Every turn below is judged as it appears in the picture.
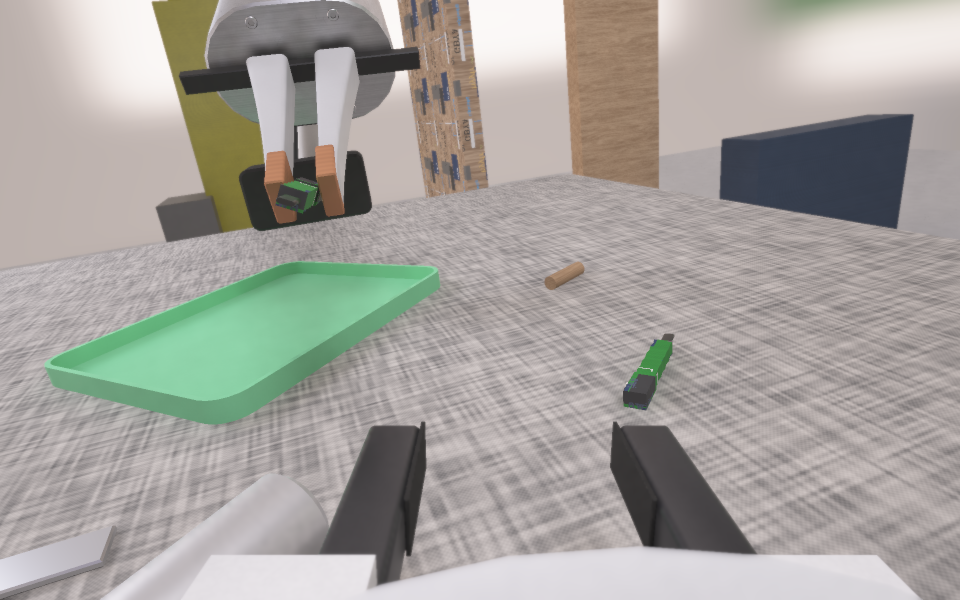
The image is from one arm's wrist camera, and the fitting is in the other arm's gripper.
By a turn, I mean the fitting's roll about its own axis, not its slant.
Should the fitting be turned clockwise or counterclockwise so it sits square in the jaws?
Counterclockwise
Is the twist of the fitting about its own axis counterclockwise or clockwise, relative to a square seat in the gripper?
Clockwise
